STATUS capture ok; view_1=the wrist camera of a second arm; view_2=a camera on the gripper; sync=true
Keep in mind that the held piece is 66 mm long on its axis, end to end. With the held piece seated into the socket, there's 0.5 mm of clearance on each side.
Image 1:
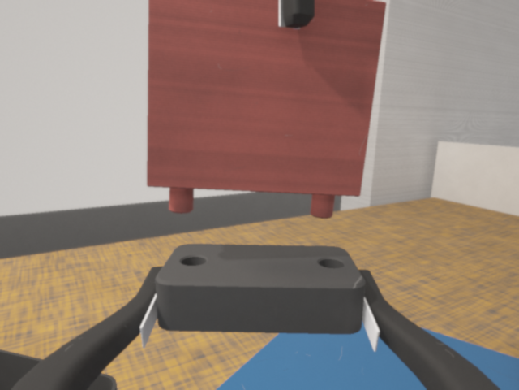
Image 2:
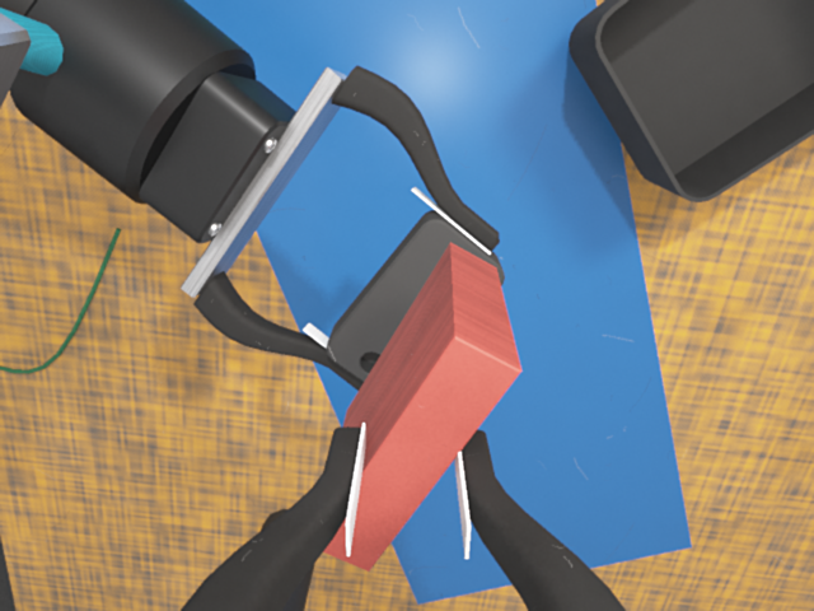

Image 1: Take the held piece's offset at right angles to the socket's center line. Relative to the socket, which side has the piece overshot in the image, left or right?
Left
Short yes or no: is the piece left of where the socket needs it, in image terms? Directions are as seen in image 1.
Yes
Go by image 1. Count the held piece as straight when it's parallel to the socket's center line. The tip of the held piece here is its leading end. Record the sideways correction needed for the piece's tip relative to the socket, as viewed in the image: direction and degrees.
Right, 3°
